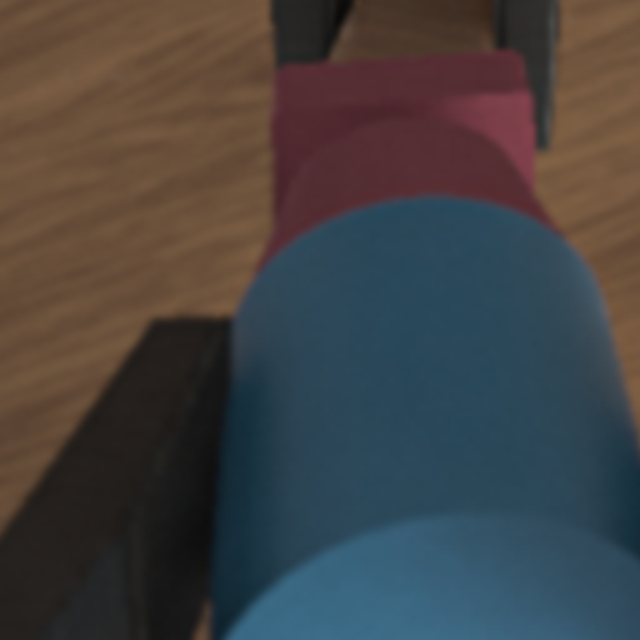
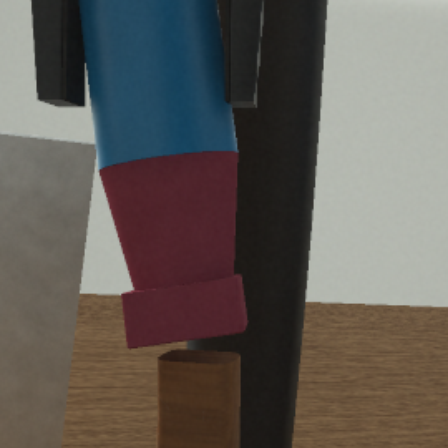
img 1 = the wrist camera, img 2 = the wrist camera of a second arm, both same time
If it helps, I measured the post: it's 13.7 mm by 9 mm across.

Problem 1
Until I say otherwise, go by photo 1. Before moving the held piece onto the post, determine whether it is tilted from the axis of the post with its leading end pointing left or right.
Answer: Left
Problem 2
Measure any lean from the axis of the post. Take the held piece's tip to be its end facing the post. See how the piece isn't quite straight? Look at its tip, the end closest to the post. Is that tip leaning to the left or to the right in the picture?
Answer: Left
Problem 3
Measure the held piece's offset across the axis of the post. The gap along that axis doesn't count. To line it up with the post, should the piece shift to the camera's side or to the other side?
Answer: the other side
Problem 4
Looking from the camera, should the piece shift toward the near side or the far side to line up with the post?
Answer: Far side
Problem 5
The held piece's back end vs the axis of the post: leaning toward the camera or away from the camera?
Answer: Away
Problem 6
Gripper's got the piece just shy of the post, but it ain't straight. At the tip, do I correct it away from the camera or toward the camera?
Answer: Away
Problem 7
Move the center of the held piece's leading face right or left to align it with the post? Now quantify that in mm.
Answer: Left, 1 mm
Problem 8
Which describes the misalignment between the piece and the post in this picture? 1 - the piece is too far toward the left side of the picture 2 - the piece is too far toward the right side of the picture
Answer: 2
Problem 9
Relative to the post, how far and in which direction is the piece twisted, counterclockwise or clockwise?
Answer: It's twisted 14° counterclockwise.
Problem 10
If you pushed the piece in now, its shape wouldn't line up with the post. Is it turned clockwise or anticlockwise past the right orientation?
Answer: It's turned anticlockwise past it.
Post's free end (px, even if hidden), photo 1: (387, 139)
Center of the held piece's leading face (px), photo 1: (400, 147)
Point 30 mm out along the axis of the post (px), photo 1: (337, 282)
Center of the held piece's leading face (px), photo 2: (190, 335)
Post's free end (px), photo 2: (199, 356)
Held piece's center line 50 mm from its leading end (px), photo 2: (155, 59)
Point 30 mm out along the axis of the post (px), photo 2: (200, 186)
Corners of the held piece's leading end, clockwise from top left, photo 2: (126, 349), (142, 338), (248, 323), (245, 332)
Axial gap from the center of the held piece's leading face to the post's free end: 4 mm
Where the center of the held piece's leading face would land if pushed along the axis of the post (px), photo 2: (190, 357)
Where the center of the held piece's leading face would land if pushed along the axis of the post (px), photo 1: (405, 132)
